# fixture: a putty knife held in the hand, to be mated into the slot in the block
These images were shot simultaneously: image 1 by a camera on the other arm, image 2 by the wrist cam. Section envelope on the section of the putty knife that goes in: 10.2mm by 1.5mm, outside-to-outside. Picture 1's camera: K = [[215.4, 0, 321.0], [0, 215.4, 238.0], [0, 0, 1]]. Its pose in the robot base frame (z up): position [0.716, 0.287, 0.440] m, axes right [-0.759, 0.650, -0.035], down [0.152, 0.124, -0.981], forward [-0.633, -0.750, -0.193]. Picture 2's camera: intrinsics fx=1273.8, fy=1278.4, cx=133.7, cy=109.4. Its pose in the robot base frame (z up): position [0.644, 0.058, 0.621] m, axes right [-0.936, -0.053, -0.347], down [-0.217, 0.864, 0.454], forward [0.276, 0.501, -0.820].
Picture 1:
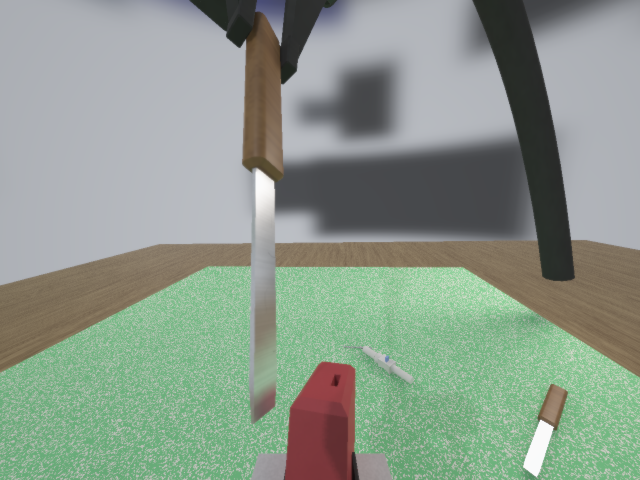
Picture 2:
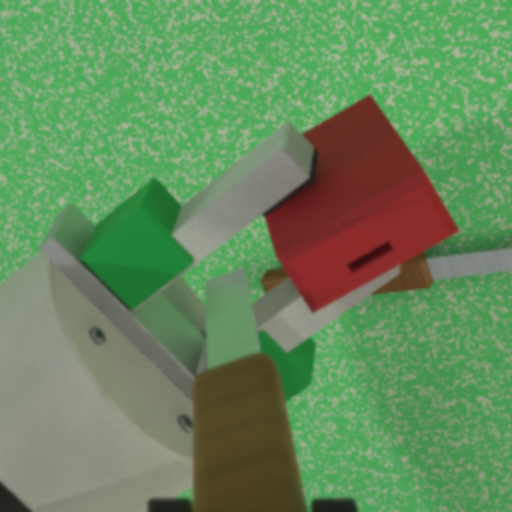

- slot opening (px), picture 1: [335, 379]
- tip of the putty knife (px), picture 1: [264, 414]
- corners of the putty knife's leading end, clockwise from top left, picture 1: [251, 423], [272, 406], [275, 406], [253, 424]
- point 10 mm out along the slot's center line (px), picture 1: [336, 351]
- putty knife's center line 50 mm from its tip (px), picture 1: [264, 232]
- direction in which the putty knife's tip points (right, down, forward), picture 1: [0.07, 0.96, -0.27]
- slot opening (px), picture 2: [370, 257]
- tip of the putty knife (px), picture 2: [225, 275]
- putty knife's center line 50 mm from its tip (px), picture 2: [232, 343]
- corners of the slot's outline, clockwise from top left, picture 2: [347, 265], [388, 241], [393, 250], [352, 273]
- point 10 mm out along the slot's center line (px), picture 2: [378, 274]
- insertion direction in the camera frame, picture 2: [0.00, -0.26, 0.96]
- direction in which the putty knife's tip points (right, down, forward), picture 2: [0.04, -0.14, 0.99]
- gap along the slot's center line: 1.2 mm
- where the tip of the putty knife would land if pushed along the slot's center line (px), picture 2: [225, 273]
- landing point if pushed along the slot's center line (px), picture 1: [263, 419]
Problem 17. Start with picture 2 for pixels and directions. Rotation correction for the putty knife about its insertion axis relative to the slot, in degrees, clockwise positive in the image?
-10.6
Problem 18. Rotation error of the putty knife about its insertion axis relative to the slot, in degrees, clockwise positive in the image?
+10.6
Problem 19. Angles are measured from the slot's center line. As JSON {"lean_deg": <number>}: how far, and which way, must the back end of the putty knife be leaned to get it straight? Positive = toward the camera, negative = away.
{"lean_deg": -7.6}
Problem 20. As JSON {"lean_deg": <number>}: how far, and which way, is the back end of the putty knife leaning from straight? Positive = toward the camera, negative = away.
{"lean_deg": 7.6}
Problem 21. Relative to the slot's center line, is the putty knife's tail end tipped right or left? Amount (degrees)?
0.0°
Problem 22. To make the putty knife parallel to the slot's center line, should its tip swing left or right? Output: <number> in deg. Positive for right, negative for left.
0.0
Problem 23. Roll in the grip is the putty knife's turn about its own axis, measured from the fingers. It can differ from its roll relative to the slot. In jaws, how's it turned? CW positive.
-21.0°
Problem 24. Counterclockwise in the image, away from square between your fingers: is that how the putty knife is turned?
Yes
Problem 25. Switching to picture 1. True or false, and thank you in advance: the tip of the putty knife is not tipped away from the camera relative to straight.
True
